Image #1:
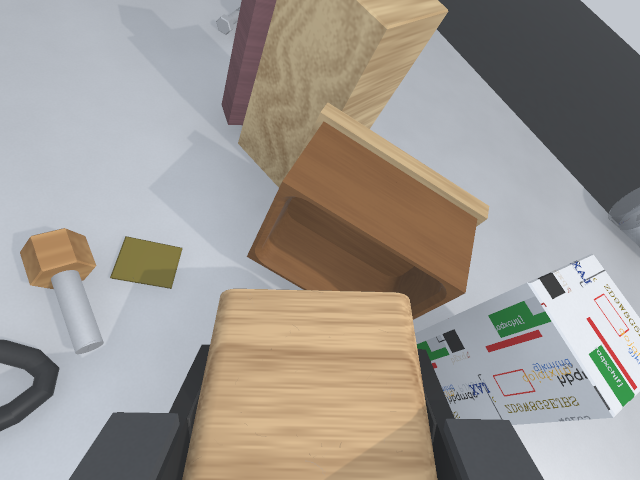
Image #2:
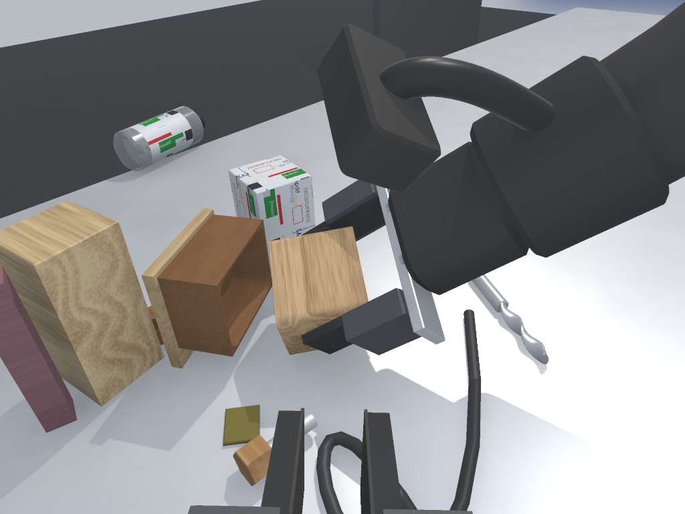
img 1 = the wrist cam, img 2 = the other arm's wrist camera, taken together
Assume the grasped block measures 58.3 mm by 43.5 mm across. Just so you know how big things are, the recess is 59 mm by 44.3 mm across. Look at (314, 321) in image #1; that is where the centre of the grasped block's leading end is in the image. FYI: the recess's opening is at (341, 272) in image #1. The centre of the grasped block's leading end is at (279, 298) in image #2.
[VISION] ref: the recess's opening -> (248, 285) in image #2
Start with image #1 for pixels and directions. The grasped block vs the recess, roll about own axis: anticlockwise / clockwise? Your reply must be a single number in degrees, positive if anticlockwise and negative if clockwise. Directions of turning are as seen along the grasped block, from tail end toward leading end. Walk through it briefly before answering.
Across its leading end, its midline runs from (229, 319) to (399, 323)
Matched to the recess, that would run from (230, 305) to (387, 335)
So it's rolled about 22° anticlockwise
=> 22
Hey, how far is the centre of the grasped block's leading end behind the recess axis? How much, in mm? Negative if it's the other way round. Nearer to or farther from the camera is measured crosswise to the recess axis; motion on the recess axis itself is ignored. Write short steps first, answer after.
Image #1: leading end at (314, 321), recess at (341, 272)
Image #2: leading end at (279, 298), recess at (248, 285)
Let g be the gap along the axis, d the offset away from image #1's camera, and s the offset to the right in image #1
s ≈ -1.7 mm
In image #1 it looks 19.1 mm out along the axis: 0.84 g + 0.54 d = 19.1
In image #2 it looks 5.0 mm across the axis (down is positive): 0.6 d - 0.8 s = 5.0
Solving: g = 18.8 mm, d = 6.1 mm
=> 6.1
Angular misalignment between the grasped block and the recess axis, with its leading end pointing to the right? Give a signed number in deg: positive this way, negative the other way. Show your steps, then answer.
Leading end at (314, 321)
30 mm back along its center line: (312, 416)
If it were straight, that would be at (276, 408)
The difference has a component of 36.4 px to the right
At about 3.43 px/mm, that's 36.4 / 3.43 = 10.6 mm
Its tail end leans asin(10.6 / 30) = 21° that way, so its leading end points to the left
=> -21
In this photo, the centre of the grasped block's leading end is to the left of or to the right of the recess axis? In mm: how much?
1.7 mm left
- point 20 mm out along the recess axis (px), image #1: (320, 319)
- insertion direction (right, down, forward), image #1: [0.37, -0.72, 0.59]
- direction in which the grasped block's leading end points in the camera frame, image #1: [0.01, -0.79, 0.61]
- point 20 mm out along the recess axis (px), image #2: (280, 289)
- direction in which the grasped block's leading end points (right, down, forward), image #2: [-0.98, 0.18, -0.01]
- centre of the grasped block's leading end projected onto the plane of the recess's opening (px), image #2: (249, 294)
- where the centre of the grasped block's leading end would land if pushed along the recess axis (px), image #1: (333, 278)
